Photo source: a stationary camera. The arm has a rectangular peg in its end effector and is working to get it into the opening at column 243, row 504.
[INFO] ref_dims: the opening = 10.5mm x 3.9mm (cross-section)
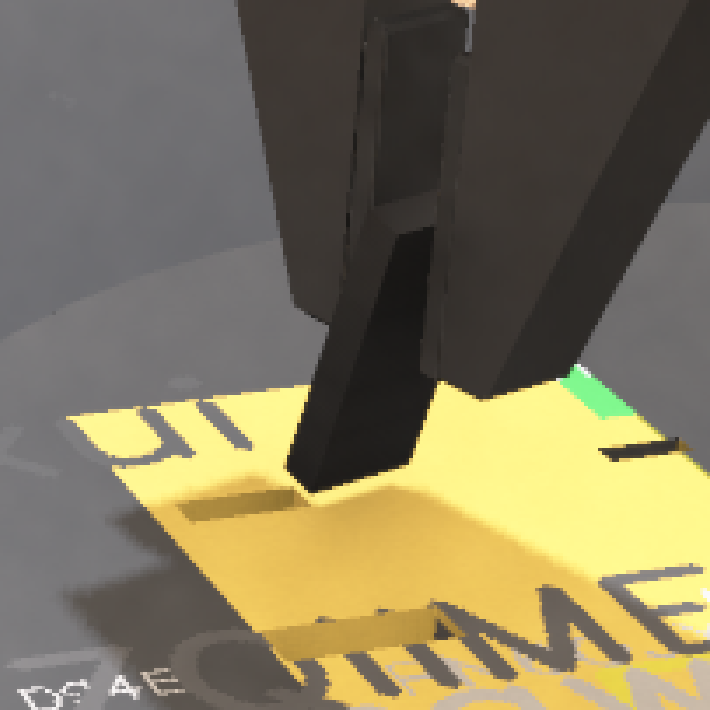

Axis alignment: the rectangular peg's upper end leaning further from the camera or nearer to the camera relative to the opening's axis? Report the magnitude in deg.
Nearer, 13°

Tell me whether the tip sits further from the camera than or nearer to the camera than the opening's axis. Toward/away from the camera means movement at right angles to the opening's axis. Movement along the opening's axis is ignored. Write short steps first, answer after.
Tip at [346, 466], opening at [243, 504]
Gap along the axis ≈ 2.5 mm
Pushed straight in, it lands at [344, 494]
Its miss has a component of 15.5 px further from the camera
Scale that way ≈ 5.17 px/mm
Offset = 15.5 / 5.17 = 3.0 mm
Answer: Further

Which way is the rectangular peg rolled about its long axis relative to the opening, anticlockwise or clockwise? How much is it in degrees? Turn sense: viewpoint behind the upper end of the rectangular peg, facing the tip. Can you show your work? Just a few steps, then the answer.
Across its tip, its midline runs from [333, 453] to [360, 480]
Matched to the opening, that would run from [338, 452] to [354, 481]
So it's rolled about 17° anticlockwise
Answer: Anticlockwise, 17°

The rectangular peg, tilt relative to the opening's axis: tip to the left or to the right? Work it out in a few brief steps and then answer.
Tip at [346, 466]
20 mm back along its center line: [414, 267]
If it were straight, that would be at [367, 235]
The difference has a component of 48.9 px to the right
At about 13.0 px/mm, that's 48.9 / 13.0 = 3.8 mm
Its upper end leans asin(3.8 / 20) = 11° that way, so its tip points to the left
Answer: Left

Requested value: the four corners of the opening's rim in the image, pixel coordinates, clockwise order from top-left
[173, 503], [294, 486], [312, 506], [191, 522]

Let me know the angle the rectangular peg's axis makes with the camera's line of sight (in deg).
54°

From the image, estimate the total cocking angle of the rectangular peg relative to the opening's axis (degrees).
17°
